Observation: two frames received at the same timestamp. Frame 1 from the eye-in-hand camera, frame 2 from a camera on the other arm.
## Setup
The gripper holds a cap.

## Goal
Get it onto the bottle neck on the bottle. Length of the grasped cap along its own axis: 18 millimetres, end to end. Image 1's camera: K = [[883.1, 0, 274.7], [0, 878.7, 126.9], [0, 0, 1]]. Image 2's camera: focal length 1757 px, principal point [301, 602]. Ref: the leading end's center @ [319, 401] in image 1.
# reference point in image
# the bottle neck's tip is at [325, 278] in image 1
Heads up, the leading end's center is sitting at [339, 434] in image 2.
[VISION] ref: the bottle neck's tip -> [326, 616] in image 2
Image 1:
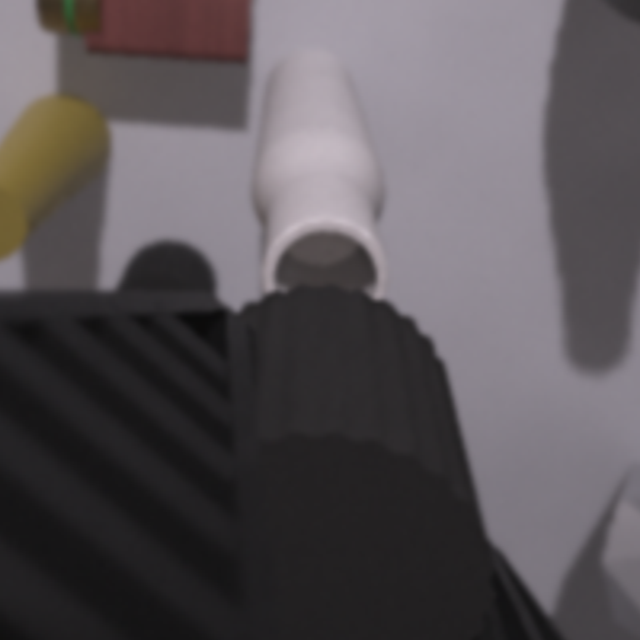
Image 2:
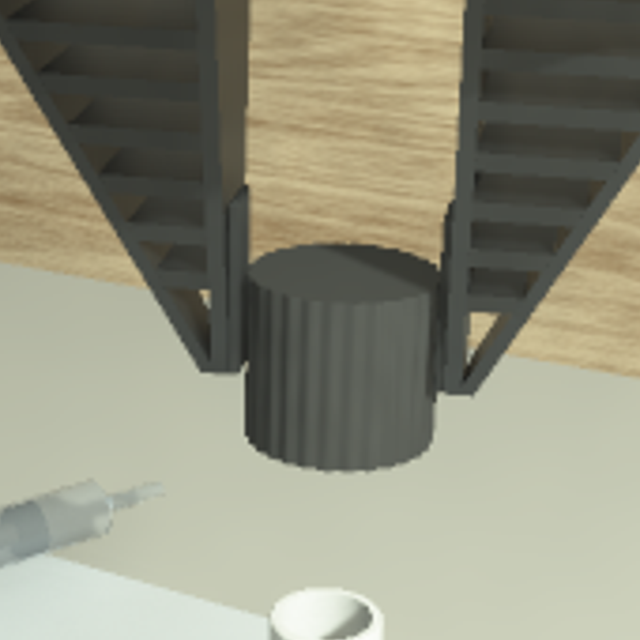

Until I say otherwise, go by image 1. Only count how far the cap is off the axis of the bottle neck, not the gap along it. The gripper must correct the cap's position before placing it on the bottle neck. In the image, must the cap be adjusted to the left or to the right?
To the right
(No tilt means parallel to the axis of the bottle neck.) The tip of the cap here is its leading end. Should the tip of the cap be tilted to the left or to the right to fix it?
The tip should be tilted to the left.
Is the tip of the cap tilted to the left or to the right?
The tip is tilted to the right.
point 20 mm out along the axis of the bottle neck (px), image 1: [334, 381]
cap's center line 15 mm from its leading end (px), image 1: [318, 542]
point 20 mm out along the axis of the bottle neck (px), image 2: [330, 458]
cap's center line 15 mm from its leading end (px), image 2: [344, 300]
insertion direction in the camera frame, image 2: [-0.02, 0.86, 0.52]
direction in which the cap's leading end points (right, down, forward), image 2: [-0.02, 0.88, 0.48]
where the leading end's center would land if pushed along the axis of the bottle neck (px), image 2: [333, 611]
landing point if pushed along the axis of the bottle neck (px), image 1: [313, 281]
